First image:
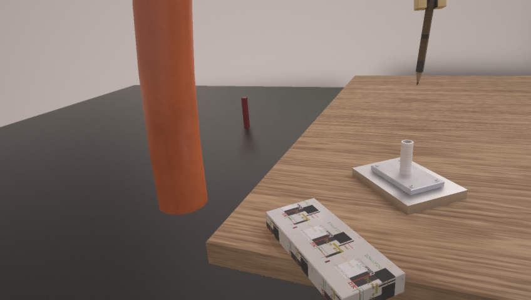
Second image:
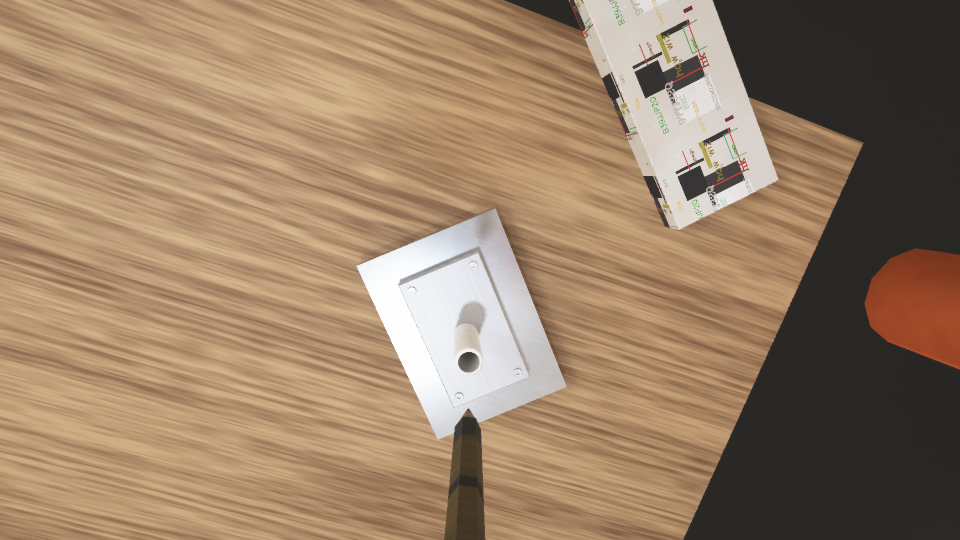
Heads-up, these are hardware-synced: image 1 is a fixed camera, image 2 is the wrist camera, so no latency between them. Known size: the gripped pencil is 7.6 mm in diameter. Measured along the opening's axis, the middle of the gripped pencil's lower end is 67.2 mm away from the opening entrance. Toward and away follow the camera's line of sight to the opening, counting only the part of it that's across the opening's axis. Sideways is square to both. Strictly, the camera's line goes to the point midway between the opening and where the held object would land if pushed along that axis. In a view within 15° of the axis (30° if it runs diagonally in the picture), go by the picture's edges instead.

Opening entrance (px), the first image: (407, 141)
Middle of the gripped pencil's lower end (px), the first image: (417, 85)
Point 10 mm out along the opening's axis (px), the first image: (407, 133)
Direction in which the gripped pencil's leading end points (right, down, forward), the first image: [0.03, 0.89, 0.46]
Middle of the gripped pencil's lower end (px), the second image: (468, 409)
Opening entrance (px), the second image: (468, 362)
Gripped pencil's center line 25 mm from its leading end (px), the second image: (467, 443)
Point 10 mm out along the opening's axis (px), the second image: (469, 370)
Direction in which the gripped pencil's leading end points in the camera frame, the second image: [-0.01, -0.08, 1.00]
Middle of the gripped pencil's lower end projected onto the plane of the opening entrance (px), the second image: (462, 340)
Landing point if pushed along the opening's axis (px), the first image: (412, 144)

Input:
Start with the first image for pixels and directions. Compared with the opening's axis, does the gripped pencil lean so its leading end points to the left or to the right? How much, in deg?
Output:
4.4° left

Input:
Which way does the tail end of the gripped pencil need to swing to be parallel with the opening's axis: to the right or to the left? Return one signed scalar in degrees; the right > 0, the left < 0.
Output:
-4.4

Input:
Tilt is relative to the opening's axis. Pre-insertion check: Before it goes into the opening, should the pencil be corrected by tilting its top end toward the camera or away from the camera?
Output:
Its top end should be tilted 4.6° away from the camera.

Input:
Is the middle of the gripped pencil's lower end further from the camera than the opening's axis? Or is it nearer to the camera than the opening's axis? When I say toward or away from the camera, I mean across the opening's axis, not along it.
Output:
Nearer

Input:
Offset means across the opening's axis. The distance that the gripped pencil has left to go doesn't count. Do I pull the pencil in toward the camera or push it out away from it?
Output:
Push it out away from the camera, 8.9 mm.
